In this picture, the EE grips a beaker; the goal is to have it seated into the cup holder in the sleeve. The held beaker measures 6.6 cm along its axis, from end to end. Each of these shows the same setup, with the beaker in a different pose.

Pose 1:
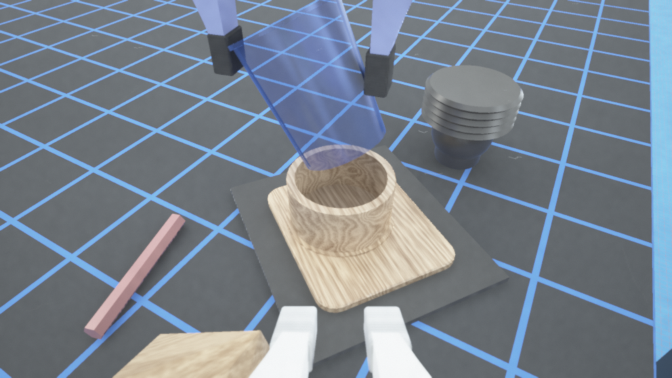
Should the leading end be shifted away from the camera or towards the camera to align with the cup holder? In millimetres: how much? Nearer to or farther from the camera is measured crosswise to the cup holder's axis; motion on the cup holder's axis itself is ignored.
Towards, 8 mm
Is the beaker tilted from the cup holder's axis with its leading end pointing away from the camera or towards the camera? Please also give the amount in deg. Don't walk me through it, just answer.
Towards, 15°

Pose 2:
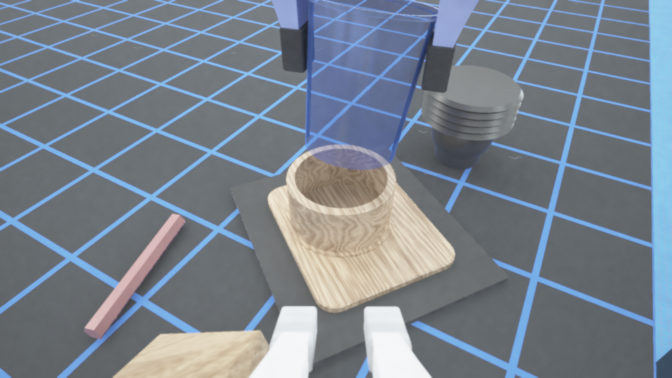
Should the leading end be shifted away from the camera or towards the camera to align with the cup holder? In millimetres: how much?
Towards, 3 mm
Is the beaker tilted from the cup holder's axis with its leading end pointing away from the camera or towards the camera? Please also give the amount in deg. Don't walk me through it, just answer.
Towards, 10°

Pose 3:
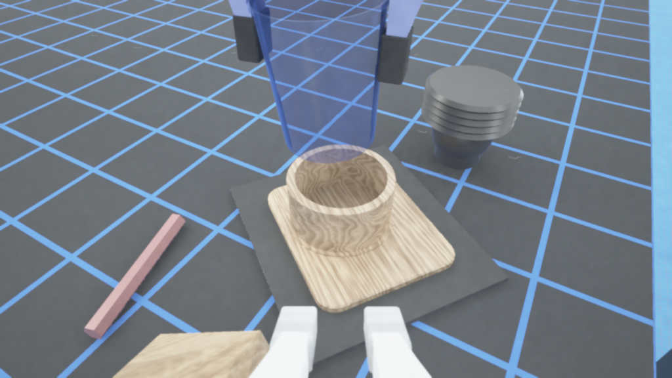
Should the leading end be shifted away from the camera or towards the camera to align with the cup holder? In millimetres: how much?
Towards, 7 mm
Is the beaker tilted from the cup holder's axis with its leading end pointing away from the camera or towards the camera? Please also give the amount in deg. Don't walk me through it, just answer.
Away, 2°

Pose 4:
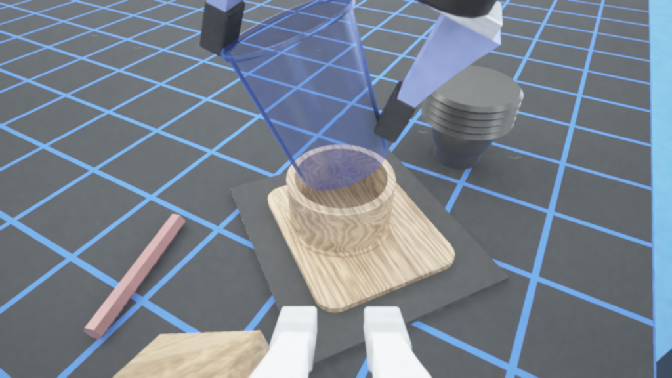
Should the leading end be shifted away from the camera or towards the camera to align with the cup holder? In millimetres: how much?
Away, 7 mm
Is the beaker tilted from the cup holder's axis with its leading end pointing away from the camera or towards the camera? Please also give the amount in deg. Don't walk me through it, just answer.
Towards, 6°

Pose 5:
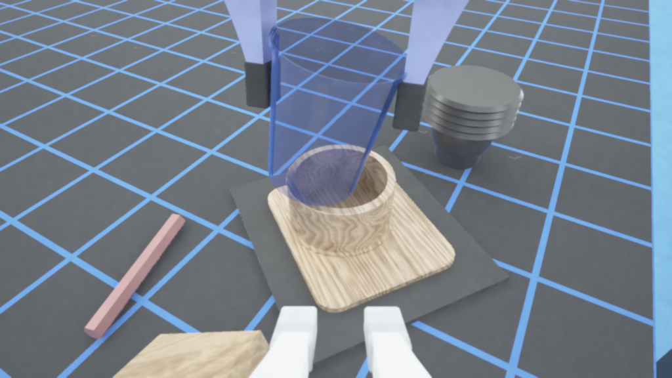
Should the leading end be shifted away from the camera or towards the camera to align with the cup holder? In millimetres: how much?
Away, 4 mm
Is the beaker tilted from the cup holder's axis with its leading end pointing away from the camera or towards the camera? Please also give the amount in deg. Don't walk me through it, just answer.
Away, 1°

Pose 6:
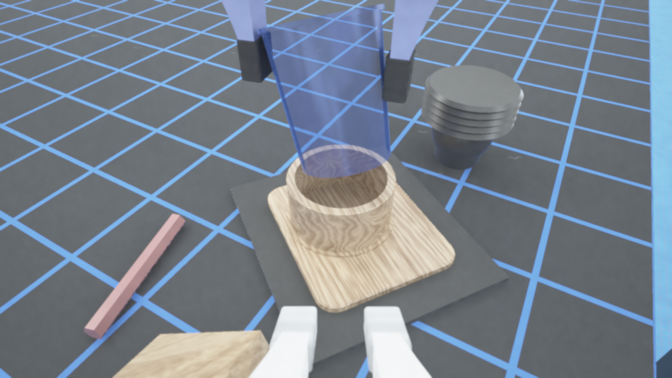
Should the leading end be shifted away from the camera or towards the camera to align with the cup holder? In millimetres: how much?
Away, 1 mm
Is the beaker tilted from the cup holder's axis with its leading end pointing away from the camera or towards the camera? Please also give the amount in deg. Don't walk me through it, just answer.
Towards, 19°

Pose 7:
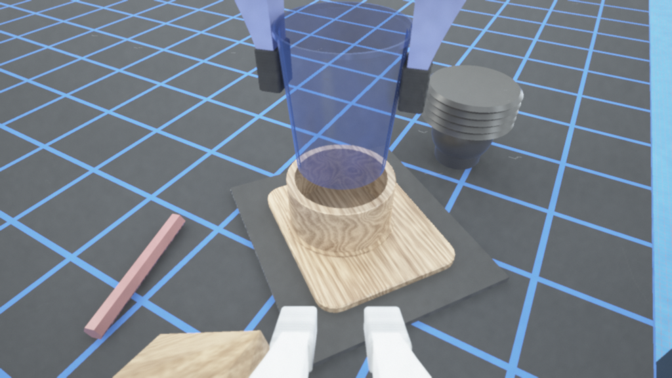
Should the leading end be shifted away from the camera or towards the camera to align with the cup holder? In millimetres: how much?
0 mm
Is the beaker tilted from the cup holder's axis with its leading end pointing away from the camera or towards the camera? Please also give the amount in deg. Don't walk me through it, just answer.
0°

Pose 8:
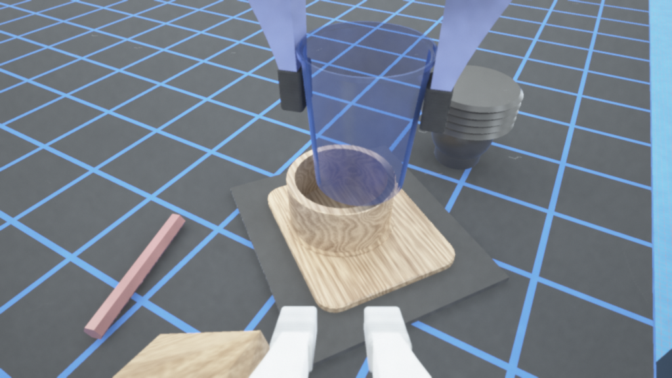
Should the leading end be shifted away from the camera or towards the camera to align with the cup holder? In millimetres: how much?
Away, 3 mm
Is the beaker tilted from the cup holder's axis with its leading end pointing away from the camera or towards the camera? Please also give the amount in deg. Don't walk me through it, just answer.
0°
